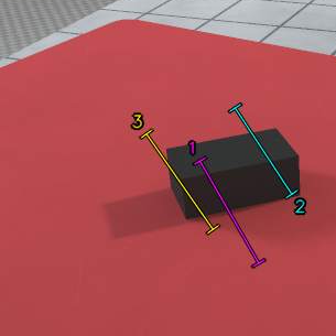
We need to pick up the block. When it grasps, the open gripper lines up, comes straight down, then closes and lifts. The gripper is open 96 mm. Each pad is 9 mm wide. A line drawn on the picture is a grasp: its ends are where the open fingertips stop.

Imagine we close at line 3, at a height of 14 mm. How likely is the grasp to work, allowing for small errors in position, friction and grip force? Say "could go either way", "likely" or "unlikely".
likely
